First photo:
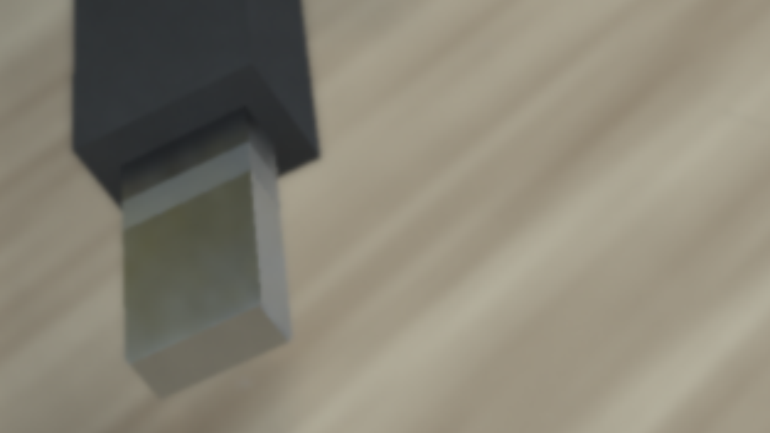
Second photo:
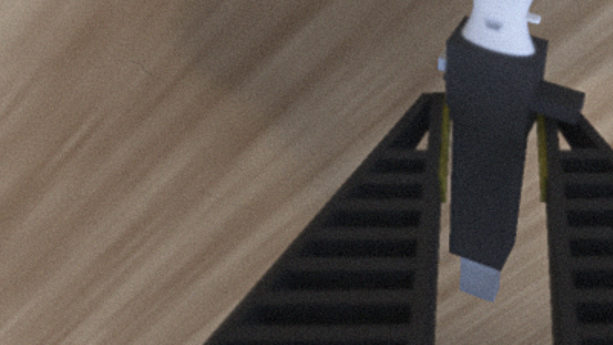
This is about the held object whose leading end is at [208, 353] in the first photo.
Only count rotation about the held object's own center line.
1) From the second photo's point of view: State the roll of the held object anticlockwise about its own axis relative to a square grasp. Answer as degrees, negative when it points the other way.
-22

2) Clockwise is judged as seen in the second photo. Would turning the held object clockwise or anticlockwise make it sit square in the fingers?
Anticlockwise

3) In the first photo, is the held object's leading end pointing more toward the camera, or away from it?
Toward

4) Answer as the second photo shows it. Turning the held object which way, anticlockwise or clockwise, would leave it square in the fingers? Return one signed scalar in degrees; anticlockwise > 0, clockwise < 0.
22
